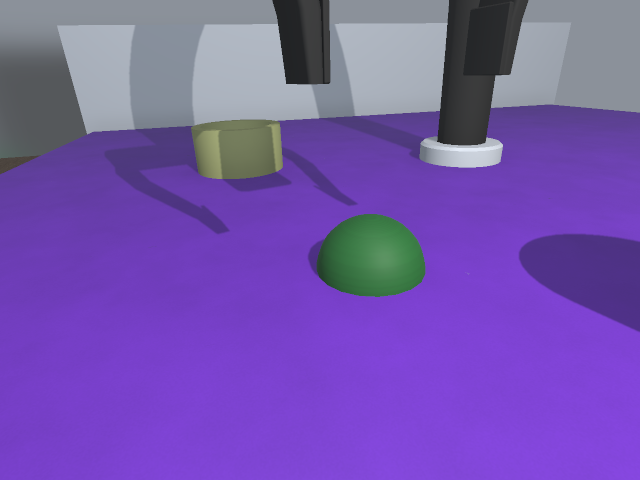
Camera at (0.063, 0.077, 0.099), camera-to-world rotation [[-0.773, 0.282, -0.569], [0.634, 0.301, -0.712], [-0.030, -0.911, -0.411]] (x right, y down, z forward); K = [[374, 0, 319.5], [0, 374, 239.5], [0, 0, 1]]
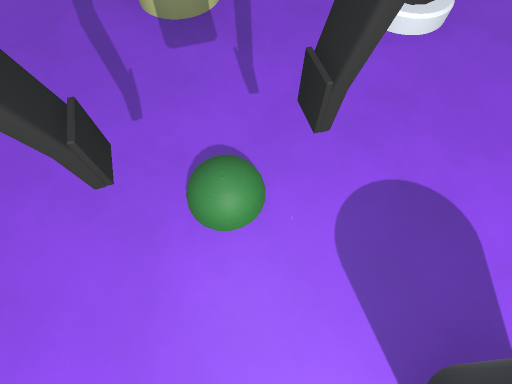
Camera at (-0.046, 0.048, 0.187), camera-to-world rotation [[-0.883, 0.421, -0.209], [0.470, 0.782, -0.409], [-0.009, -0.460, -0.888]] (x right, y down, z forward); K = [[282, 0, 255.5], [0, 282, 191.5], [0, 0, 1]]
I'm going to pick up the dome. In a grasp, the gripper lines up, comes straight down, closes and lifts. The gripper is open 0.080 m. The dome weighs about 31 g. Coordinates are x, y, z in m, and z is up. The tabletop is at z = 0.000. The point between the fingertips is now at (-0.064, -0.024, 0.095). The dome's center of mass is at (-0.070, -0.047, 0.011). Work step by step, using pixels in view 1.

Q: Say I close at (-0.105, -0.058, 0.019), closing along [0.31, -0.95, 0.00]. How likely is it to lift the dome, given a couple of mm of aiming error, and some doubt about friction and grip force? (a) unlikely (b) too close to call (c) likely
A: Open fingertips: (339, 203) and (466, 226)
Their height above the table: 0.019 m
Way in: clear.
Between the pads: nothing. They close 0.004 m to the side of it.
Answer: a
